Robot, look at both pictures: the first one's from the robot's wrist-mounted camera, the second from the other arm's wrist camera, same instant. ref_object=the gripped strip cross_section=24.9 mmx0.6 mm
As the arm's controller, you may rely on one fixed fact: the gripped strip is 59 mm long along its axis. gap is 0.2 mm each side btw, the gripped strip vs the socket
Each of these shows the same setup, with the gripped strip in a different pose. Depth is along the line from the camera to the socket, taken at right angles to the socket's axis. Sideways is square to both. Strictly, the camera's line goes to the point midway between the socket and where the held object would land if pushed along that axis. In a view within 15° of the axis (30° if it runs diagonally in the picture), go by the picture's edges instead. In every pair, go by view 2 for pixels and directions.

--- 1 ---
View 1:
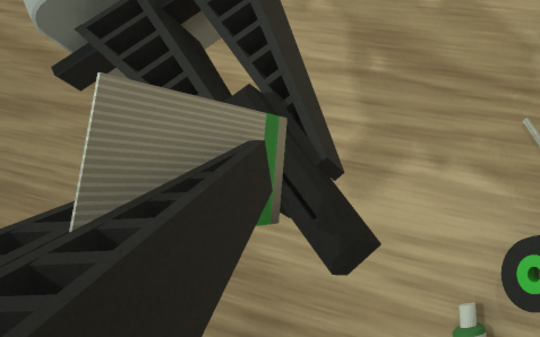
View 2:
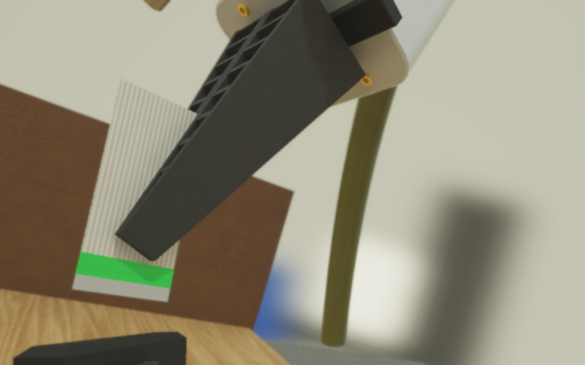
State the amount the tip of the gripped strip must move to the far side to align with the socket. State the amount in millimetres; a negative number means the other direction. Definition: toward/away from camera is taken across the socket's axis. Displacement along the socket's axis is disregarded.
-2.2
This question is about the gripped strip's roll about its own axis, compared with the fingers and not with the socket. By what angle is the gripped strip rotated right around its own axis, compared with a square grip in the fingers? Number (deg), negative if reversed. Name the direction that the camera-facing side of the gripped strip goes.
0
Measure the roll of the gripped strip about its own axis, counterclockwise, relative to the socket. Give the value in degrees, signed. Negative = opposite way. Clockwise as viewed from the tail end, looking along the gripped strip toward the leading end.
-41
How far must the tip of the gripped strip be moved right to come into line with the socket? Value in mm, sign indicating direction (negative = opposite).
1.7
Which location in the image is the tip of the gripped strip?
(123, 295)
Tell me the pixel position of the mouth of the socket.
(129, 336)
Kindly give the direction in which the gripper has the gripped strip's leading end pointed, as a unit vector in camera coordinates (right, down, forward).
[-0.14, 0.98, -0.13]

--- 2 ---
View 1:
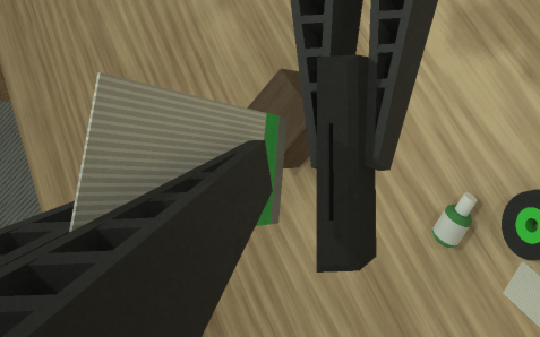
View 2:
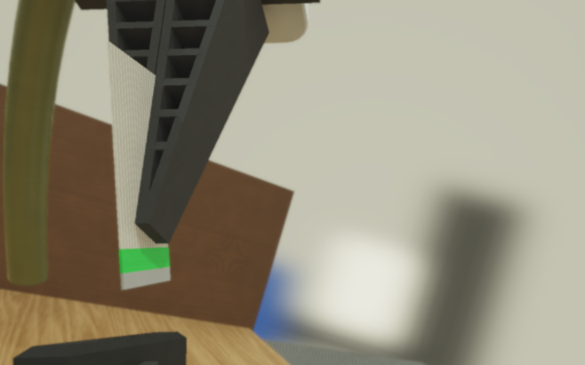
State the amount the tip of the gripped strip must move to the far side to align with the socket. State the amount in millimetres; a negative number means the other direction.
5.3
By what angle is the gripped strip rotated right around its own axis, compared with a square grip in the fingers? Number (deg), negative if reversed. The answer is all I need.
0
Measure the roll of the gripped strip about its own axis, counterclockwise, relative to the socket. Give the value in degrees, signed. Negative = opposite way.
0
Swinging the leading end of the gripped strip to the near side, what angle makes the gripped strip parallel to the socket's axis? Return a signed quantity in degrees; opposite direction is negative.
8
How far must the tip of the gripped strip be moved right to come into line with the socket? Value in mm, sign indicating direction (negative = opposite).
-4.4
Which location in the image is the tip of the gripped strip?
(148, 284)
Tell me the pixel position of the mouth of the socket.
(129, 336)
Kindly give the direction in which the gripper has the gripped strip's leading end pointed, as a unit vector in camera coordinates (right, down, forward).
[0.02, 1.00, 0.06]
